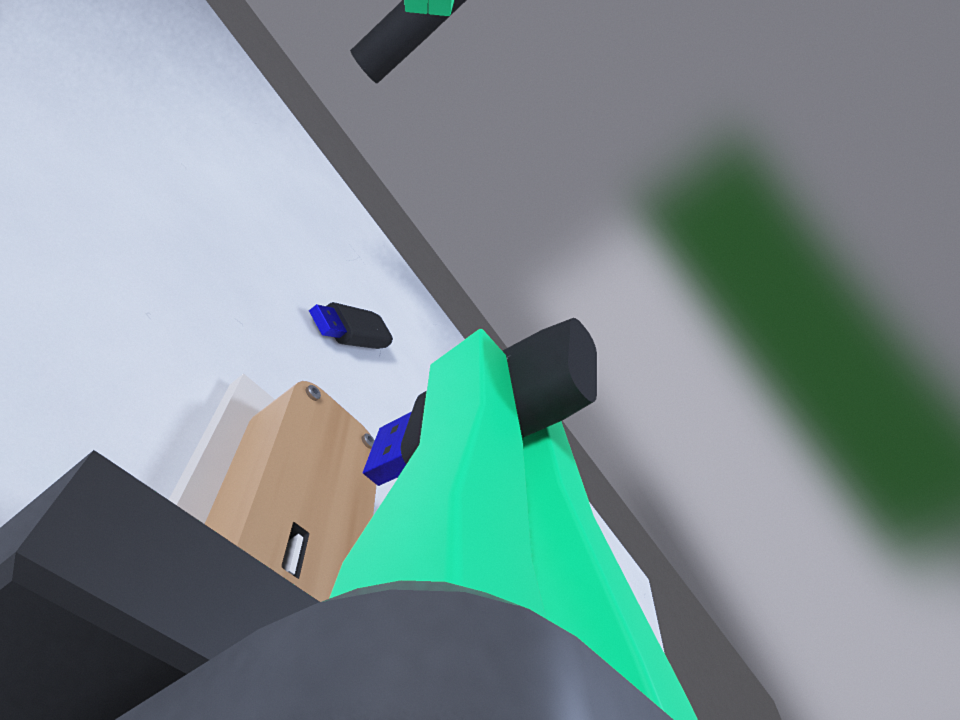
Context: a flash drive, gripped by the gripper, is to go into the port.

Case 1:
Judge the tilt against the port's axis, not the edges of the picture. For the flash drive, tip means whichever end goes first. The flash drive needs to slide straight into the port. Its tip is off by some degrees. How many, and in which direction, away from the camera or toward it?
14 degrees, away from the camera.

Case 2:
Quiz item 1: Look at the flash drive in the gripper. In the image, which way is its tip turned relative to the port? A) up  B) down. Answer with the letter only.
A

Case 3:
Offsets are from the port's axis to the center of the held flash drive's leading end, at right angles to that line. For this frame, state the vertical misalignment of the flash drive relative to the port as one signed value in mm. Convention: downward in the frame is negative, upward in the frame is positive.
+6.0 mm

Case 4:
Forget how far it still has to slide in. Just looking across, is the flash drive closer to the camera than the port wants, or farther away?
farther away

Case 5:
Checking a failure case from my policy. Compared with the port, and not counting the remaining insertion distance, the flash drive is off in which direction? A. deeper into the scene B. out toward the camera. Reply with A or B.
A

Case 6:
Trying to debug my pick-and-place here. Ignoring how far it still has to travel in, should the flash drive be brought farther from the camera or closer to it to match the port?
Closer
